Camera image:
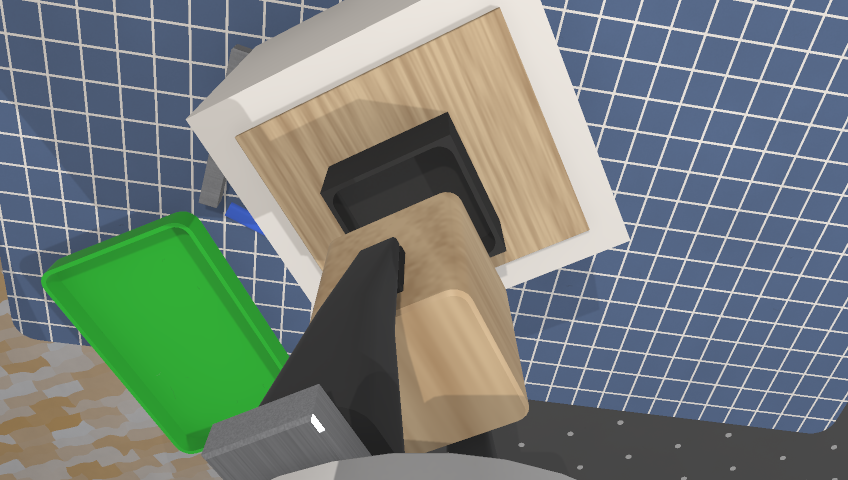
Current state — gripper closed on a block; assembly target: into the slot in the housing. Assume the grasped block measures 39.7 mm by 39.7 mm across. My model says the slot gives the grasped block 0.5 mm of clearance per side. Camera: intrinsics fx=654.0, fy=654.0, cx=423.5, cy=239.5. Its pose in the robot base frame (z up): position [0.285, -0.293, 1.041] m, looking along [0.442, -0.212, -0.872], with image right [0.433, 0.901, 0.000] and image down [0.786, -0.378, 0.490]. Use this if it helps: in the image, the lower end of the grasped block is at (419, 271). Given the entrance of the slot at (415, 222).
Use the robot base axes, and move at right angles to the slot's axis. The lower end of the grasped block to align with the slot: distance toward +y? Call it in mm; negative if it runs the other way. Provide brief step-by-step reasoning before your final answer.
Move to the right ≈ -1.4 mm, along [0.45, 0.89, 0.00]
Move away from the viewer ≈ -1.9 mm, along [0.89, -0.45, 0.00]
y: -1.4 × 0.89 + -1.9 × -0.45 = -0.4 mm
=> -0.4
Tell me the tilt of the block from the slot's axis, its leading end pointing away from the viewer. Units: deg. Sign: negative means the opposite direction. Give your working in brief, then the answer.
Leading end at (419, 271)
30 mm back along its center line: (418, 336)
If it were straight, that would be at (418, 336)
The difference has a component of 0.0 px toward the viewer
At about 3.29 px/mm, that's 0.0 / 3.29 = 0.0 mm
Its tail end leans asin(0.0 / 30) = 0° that way
=> 0
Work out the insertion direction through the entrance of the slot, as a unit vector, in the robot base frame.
[0.00, 0.00, -1.00]
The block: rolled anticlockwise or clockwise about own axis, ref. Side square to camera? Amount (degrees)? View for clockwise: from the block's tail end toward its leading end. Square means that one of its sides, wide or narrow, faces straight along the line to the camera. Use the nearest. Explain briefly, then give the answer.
Across its leading end, its midline runs from (360, 295) to (480, 245)
Square to the camera, that would run from (352, 270) to (486, 271)
So it's rolled about 26° anticlockwise
=> Anticlockwise, 26 degrees
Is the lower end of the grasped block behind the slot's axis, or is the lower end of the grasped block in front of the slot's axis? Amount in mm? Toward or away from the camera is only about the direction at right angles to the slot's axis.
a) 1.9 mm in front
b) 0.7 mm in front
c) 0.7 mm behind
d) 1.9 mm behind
d
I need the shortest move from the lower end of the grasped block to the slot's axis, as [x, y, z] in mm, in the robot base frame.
[-2.3, -0.3, 0.0]
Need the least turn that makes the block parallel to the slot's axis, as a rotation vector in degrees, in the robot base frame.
[0, 0, 0]
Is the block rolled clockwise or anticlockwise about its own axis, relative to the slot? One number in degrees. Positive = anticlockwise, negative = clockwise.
0
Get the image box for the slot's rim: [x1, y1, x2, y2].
[327, 141, 500, 294]
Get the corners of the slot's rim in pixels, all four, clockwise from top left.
(327, 195), (447, 141), (500, 249), (387, 294)
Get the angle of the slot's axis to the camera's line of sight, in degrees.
28 degrees
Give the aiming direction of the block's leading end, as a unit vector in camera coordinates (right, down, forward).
[0.00, -0.49, 0.87]
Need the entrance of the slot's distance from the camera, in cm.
20.6 cm
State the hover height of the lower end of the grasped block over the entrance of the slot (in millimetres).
25.4 mm
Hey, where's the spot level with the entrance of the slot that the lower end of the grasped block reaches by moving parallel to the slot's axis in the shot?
(419, 228)
